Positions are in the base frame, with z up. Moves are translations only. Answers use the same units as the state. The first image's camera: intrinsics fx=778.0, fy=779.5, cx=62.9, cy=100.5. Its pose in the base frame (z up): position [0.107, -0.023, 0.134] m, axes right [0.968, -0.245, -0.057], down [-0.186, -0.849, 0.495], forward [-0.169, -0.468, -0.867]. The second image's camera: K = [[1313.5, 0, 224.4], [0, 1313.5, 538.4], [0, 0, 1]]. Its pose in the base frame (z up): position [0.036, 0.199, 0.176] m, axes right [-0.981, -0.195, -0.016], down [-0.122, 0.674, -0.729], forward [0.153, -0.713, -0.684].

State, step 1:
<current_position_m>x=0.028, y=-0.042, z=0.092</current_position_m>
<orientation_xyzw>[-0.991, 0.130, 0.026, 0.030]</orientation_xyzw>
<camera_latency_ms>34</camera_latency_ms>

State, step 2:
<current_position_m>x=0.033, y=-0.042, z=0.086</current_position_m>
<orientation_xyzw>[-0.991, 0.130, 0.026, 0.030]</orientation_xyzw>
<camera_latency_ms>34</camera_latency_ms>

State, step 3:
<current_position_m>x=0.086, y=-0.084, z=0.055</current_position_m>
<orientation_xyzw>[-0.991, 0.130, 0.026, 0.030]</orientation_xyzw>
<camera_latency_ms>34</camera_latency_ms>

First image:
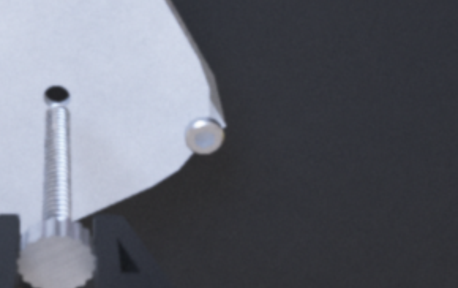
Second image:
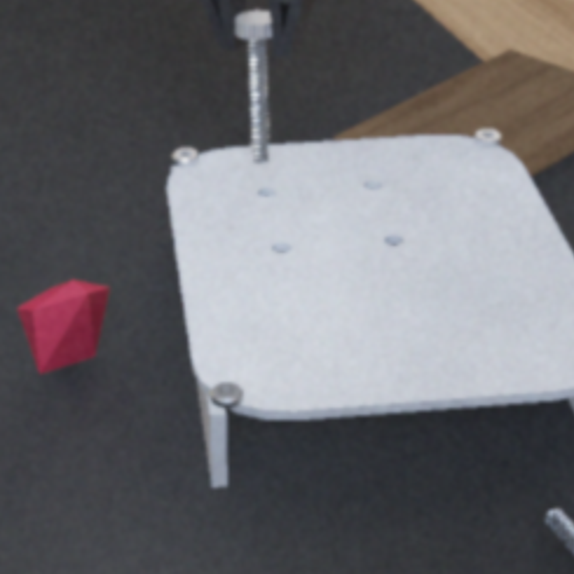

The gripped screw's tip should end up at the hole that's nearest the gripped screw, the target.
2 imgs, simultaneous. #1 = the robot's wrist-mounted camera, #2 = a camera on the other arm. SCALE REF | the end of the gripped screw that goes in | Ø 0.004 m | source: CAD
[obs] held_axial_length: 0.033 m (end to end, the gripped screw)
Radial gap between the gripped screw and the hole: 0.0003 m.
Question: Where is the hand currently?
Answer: x=0.086, y=-0.084, z=0.055
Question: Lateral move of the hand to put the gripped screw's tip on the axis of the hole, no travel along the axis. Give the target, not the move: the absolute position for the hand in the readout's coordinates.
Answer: x=0.085, y=-0.086, z=0.055
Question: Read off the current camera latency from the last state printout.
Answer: 34 ms
